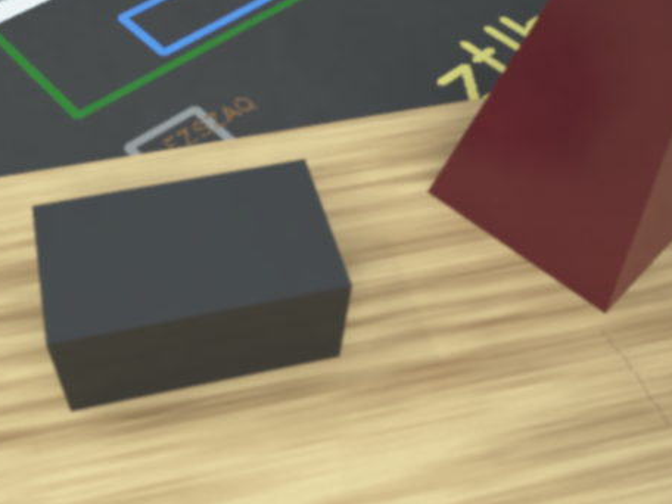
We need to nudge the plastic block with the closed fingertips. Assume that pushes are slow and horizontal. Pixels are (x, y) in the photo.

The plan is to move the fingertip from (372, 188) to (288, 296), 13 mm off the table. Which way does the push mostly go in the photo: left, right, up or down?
down

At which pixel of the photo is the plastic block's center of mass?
(189, 283)

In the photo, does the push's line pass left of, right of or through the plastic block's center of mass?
Right of it

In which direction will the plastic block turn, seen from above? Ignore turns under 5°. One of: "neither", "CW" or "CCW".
CW
